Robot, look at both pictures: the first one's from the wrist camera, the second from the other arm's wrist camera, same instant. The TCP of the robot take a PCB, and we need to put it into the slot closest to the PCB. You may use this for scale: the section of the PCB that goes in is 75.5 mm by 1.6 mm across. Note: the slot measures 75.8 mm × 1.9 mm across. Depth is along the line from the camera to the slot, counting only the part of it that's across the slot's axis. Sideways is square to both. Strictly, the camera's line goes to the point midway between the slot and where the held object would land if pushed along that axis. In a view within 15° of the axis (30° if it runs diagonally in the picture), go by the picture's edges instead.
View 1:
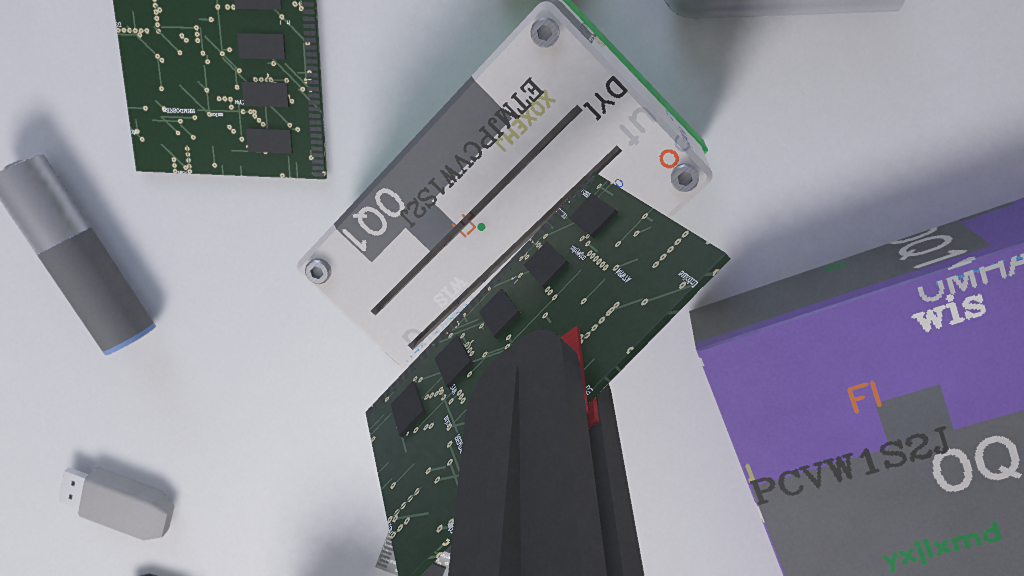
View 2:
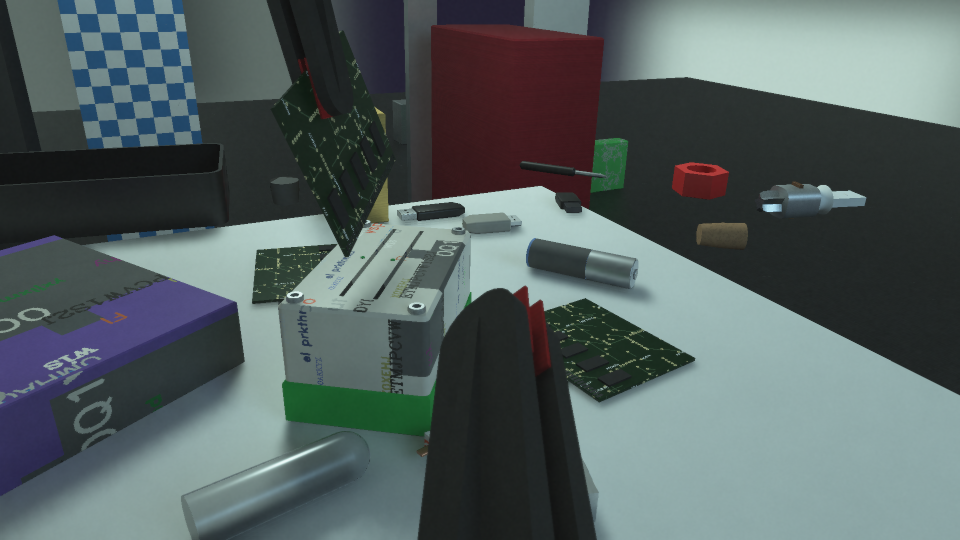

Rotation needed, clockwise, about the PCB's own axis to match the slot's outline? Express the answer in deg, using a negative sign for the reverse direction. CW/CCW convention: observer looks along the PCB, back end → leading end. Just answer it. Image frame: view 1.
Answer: -1
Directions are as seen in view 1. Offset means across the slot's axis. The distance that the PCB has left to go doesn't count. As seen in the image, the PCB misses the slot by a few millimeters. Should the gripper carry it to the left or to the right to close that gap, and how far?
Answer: To the right, 2 mm
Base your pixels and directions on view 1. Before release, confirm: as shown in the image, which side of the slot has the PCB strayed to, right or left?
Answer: Left
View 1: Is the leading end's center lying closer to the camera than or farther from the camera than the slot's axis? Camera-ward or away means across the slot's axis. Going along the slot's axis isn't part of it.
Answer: farther
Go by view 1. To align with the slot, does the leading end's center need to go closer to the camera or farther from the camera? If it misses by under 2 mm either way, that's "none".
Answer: closer
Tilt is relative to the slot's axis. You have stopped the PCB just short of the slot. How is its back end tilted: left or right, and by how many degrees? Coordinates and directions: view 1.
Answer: Right, 20°
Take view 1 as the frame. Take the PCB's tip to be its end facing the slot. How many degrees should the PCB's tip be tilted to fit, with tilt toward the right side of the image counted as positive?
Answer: 20°
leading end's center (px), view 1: [480, 295]
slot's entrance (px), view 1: [508, 253]
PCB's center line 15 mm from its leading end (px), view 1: [495, 319]
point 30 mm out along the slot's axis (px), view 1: [491, 294]
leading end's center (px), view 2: [373, 203]
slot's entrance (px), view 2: [371, 258]
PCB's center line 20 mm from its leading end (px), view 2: [355, 163]
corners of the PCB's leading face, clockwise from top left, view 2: [392, 162], [395, 161], [350, 254], [346, 255]
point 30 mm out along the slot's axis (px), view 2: [368, 191]
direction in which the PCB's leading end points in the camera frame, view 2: [0.28, 0.78, 0.56]
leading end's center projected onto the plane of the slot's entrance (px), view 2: [375, 254]
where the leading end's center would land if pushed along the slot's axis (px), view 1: [495, 263]
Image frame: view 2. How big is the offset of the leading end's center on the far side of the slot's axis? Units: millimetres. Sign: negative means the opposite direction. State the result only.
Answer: 4
